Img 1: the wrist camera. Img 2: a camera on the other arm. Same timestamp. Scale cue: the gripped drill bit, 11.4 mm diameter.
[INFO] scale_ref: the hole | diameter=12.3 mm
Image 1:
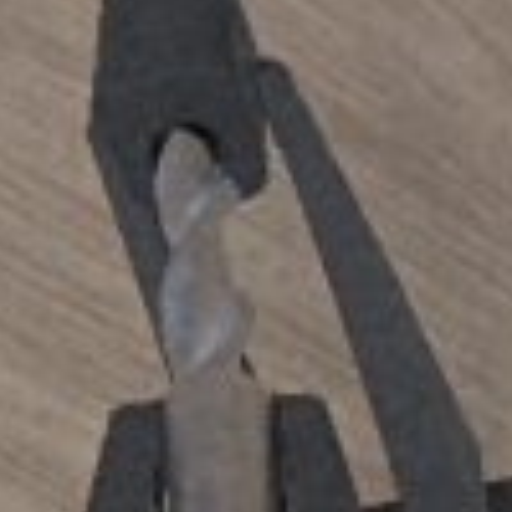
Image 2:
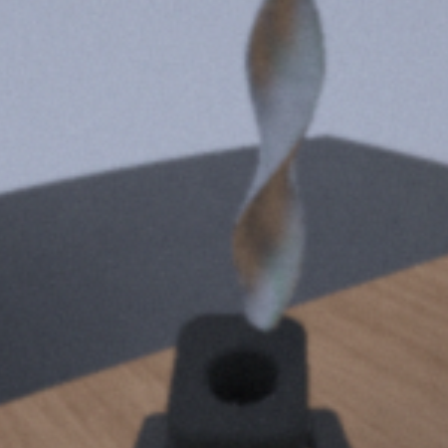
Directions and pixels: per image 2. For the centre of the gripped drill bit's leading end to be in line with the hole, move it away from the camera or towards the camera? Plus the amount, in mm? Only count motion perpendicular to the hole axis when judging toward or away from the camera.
6 mm towards

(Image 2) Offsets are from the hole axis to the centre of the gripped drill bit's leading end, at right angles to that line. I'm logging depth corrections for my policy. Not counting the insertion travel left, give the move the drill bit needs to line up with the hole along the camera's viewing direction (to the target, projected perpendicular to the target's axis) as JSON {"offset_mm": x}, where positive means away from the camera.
{"offset_mm": -6}

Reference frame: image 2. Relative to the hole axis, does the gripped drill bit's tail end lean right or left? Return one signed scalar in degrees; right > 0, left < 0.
8

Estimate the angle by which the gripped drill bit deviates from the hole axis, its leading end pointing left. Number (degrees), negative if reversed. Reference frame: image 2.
8

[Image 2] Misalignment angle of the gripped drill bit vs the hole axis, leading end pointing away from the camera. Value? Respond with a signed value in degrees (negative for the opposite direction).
-13

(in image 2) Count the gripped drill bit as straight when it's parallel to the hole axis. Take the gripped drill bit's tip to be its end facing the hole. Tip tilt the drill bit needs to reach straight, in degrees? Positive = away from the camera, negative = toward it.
+13°

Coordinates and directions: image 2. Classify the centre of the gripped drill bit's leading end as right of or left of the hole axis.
Right

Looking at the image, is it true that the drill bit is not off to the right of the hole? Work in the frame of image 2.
No
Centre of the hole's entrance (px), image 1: (188, 155)
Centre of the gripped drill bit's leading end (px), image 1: (194, 159)
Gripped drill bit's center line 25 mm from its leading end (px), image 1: (203, 253)
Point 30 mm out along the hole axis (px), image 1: (186, 305)
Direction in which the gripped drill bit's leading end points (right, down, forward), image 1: [0.06, -0.59, 0.81]
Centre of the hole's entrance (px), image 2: (242, 375)
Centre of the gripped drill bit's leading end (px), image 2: (260, 312)
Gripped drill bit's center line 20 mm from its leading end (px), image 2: (273, 195)
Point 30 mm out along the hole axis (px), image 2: (234, 222)
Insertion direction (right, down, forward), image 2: [0.13, 0.70, 0.70]
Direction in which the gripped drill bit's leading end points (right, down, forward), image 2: [-0.02, 0.84, 0.54]
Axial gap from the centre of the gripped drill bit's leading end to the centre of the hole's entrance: 8 mm
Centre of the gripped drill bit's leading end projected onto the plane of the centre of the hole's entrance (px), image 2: (260, 348)
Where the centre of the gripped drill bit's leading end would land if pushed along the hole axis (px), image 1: (194, 122)

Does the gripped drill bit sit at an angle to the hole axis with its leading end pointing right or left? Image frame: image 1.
Left

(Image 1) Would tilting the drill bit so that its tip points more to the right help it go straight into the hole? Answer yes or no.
yes

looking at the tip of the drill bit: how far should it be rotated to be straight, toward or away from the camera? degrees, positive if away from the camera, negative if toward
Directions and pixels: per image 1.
-15°
